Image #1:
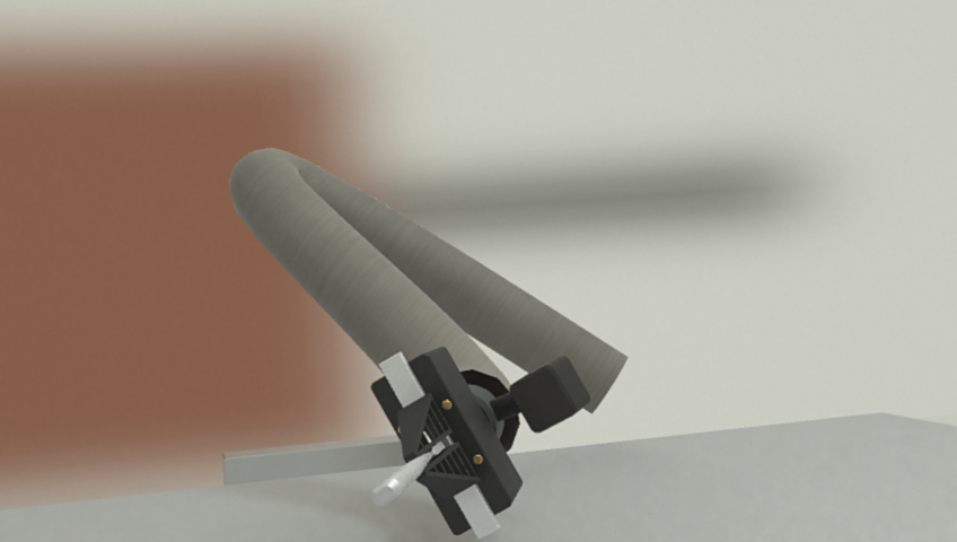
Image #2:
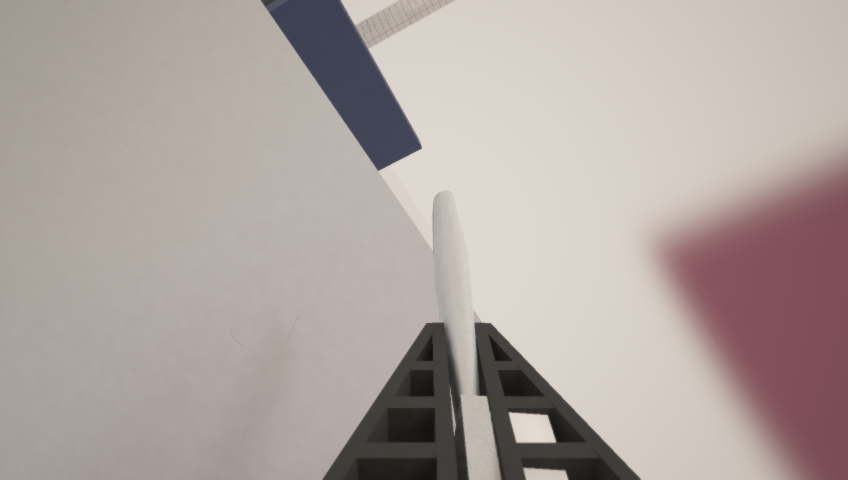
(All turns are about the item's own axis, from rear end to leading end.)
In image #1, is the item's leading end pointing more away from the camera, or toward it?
toward

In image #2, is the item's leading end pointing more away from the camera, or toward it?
away
